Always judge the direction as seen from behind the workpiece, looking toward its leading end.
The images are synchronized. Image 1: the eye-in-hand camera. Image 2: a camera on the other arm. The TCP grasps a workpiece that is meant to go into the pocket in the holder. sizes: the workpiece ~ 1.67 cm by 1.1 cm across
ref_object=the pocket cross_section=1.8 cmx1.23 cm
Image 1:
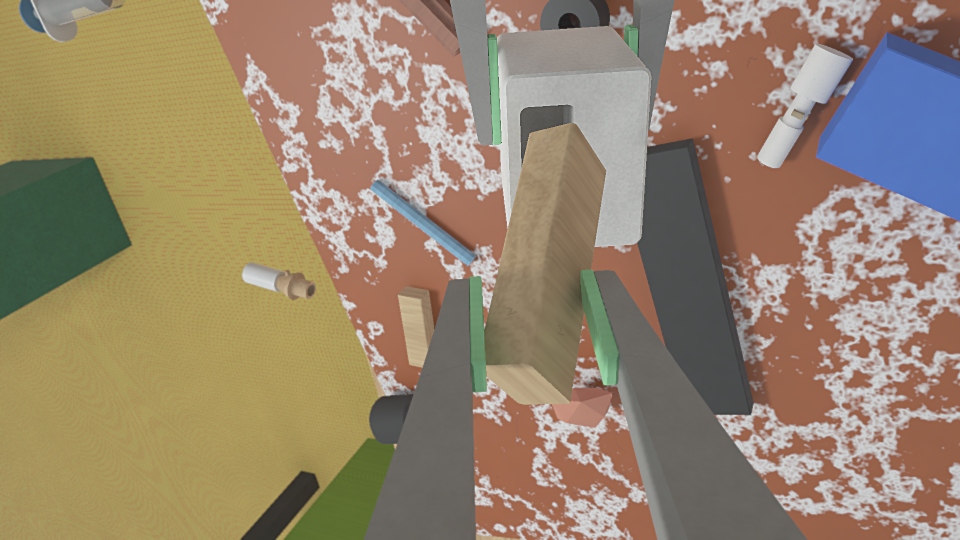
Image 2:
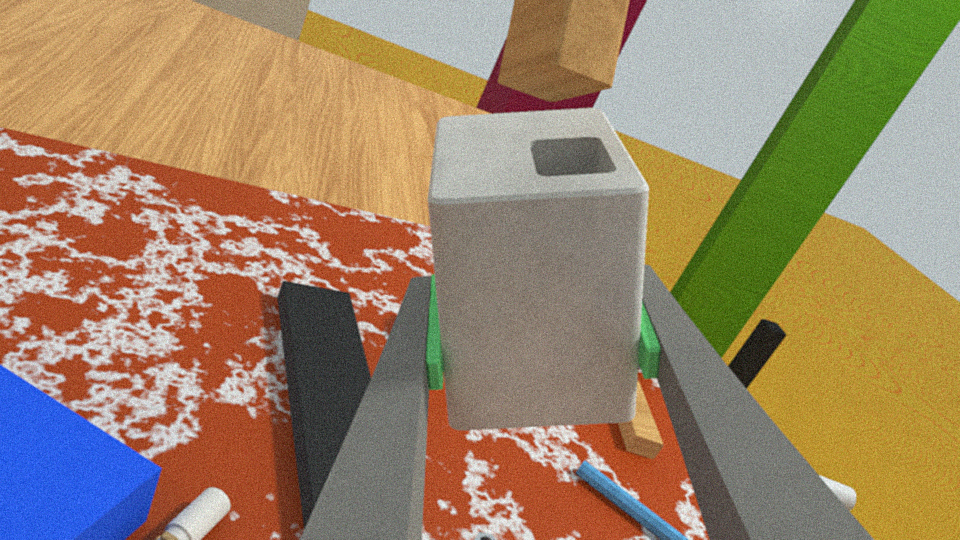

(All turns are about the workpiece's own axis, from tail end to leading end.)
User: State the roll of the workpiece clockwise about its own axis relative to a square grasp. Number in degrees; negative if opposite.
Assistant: -29
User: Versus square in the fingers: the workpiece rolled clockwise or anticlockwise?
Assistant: Anticlockwise
